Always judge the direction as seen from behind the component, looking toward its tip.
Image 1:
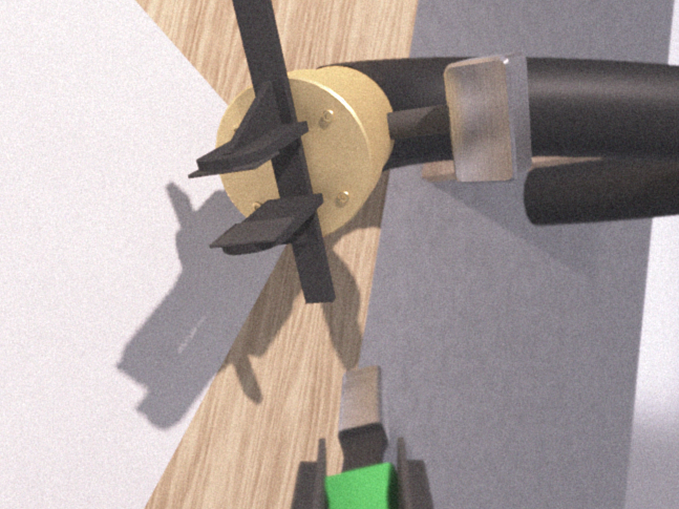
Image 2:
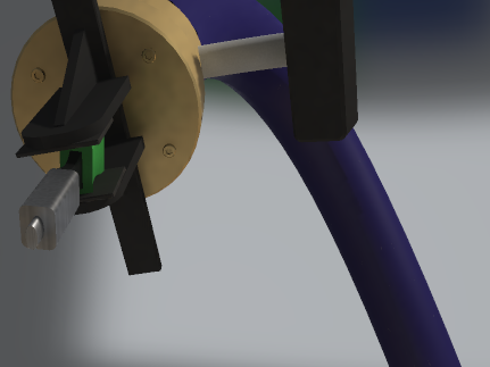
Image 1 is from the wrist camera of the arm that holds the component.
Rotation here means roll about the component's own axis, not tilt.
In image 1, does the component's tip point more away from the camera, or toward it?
Away
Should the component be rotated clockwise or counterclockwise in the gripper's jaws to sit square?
Clockwise
